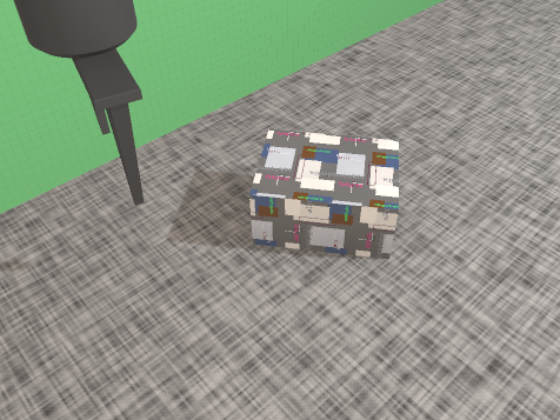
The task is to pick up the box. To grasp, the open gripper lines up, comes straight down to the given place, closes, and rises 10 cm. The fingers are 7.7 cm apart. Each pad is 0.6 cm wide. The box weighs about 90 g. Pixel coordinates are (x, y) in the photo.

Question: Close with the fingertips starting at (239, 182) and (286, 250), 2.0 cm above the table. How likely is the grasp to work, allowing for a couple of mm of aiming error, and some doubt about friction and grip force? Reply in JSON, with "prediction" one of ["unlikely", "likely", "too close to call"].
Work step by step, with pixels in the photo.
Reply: Way in: clear.
The fingers overlap it by 2.9 cm from their tips.
They meet a corner or a slope.
That's too steep for friction to hold.
Answer: {"prediction": "unlikely"}
